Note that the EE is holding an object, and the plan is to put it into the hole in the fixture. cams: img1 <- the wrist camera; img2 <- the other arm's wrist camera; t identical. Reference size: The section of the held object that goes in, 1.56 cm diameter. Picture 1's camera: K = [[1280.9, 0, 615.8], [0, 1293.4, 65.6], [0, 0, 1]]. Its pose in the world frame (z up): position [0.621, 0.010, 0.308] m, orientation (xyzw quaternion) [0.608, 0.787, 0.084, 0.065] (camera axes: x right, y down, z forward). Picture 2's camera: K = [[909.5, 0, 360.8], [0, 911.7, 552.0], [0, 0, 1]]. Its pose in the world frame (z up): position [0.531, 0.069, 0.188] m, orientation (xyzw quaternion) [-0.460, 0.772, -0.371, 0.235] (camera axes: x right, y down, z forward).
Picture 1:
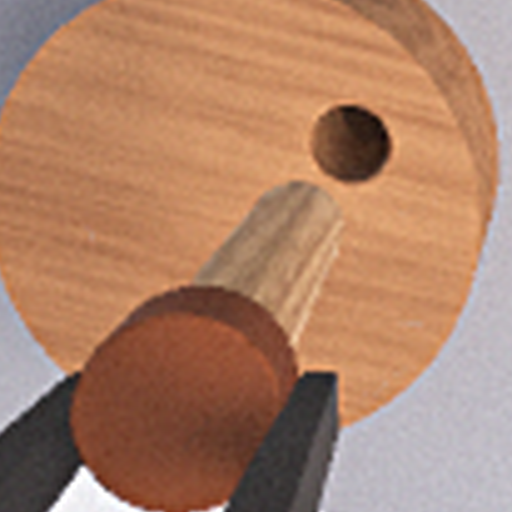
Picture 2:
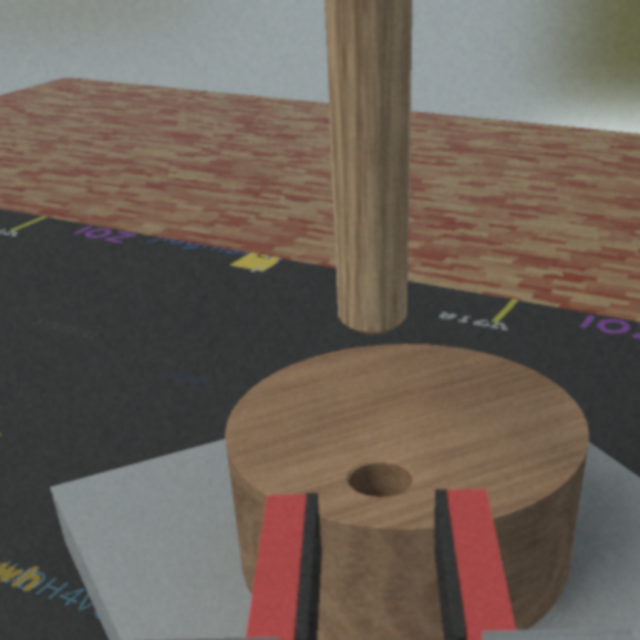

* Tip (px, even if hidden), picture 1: (299, 224)
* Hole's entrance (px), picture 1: (348, 144)
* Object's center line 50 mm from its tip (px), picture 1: (245, 309)
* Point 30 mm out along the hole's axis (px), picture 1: (314, 191)
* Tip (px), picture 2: (372, 319)
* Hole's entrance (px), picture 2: (380, 477)
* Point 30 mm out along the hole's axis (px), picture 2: (379, 369)
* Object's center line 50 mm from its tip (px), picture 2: (369, 87)
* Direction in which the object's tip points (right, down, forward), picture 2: [0.02, 0.68, 0.73]
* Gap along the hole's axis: 41.8 mm
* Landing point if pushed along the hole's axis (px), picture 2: (375, 474)
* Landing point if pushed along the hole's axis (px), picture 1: (349, 154)
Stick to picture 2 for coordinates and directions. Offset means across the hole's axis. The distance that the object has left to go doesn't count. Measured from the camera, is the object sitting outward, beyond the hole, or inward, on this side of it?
Outward
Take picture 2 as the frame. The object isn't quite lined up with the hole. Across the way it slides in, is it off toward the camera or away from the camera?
away
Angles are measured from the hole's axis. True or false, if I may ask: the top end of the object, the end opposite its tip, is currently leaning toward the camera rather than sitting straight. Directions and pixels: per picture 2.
True
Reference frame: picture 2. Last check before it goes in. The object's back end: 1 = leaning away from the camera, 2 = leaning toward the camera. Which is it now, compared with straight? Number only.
2
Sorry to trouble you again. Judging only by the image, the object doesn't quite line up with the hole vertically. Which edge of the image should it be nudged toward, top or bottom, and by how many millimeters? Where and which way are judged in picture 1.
Top, 2.1 mm
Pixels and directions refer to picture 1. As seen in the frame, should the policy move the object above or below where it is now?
Above
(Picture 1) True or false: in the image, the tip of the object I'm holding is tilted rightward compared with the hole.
False
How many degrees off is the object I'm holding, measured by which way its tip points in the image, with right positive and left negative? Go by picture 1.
-6°
